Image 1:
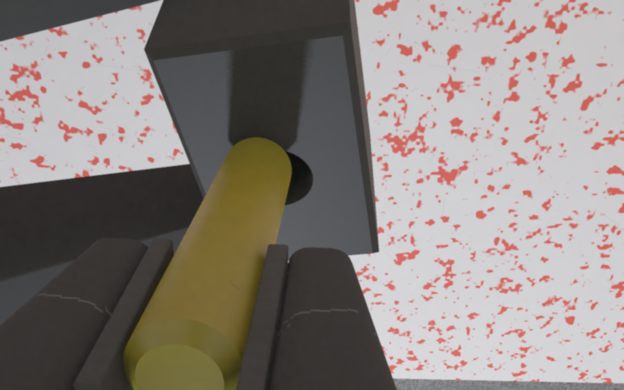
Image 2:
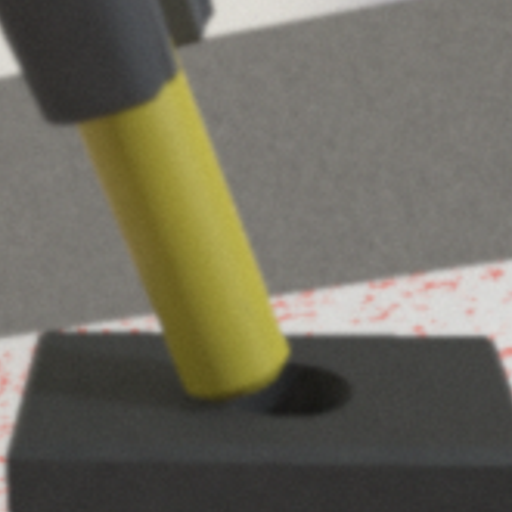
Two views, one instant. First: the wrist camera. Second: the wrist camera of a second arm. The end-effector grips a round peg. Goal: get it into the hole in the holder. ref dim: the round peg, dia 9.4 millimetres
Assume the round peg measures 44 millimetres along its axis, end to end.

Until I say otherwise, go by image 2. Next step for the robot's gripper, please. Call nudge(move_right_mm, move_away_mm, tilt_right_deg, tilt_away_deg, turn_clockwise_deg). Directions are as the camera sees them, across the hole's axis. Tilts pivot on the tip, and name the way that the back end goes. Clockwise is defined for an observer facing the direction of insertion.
nudge(3.9, 1.4, 21, -1, 0)
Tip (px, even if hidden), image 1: (259, 166)
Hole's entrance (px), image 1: (274, 178)
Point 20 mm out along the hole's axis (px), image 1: (264, 290)
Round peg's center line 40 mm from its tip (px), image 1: (192, 344)
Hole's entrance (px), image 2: (286, 389)
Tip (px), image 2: (241, 381)
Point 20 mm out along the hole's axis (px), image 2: (294, 162)
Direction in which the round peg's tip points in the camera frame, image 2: [0.35, 0.84, 0.42]
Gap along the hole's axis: 1.3 mm
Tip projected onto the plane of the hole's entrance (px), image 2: (241, 395)
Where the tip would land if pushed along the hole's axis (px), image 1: (259, 159)
